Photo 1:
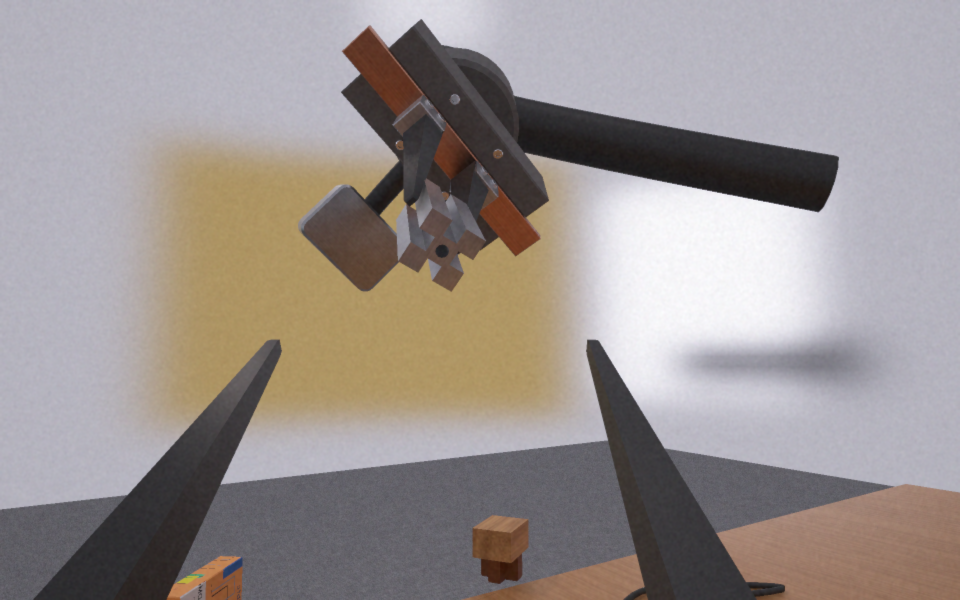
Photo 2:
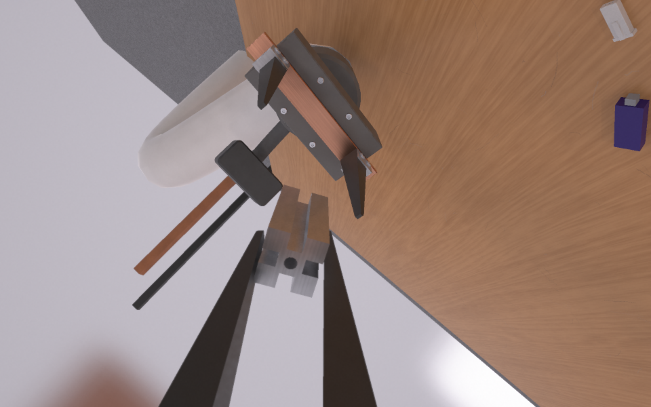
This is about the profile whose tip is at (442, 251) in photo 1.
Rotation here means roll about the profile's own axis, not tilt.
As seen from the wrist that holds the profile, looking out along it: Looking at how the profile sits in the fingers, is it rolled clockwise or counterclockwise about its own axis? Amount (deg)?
clockwise, 17°
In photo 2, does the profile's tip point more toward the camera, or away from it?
away
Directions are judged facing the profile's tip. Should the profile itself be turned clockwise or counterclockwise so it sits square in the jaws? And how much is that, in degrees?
clockwise, 17°
